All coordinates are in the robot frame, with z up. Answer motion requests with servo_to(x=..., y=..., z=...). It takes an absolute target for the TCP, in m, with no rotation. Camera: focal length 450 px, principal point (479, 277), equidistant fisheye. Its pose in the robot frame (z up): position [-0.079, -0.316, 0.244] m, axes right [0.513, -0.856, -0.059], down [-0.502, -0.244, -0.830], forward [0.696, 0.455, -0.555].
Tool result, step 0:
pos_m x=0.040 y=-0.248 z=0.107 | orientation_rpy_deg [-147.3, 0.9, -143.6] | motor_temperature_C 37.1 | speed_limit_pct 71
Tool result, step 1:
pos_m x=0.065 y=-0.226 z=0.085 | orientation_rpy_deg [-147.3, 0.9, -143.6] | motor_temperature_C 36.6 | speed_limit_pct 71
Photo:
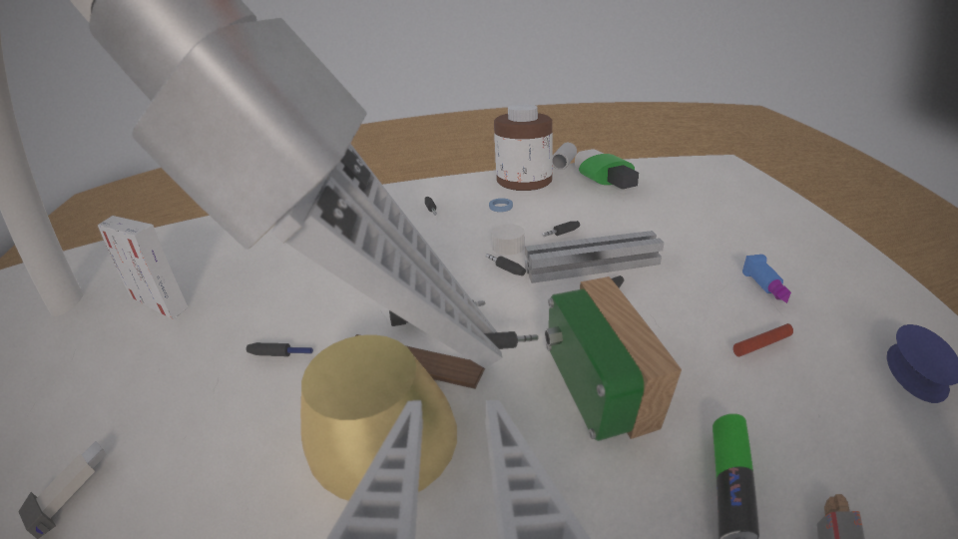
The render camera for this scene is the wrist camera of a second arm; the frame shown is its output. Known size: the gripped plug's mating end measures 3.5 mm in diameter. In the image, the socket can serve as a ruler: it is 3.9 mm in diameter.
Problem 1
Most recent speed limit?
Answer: 71%

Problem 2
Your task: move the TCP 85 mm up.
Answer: servo_to(x=0.065, y=-0.226, z=0.170)
